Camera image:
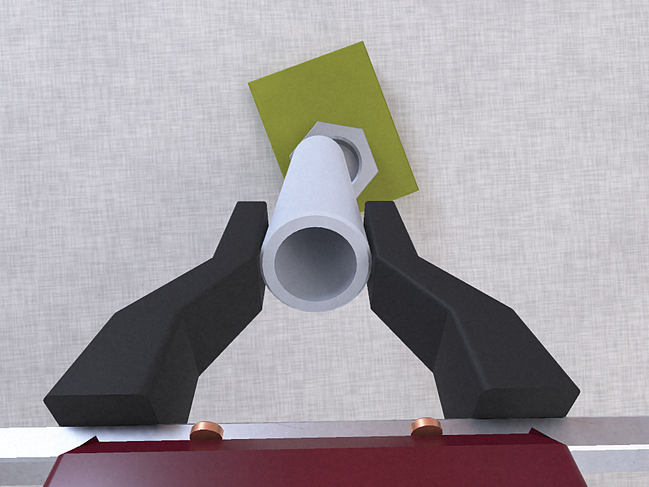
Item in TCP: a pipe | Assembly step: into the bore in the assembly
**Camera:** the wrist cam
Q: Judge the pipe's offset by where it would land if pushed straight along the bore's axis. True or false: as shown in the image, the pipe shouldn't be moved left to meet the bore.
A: True
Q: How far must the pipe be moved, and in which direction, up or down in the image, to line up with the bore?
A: 2.5 mm up
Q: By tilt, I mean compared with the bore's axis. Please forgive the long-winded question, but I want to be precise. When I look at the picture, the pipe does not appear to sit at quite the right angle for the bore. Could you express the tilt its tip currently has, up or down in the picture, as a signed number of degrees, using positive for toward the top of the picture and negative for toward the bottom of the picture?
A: +22°
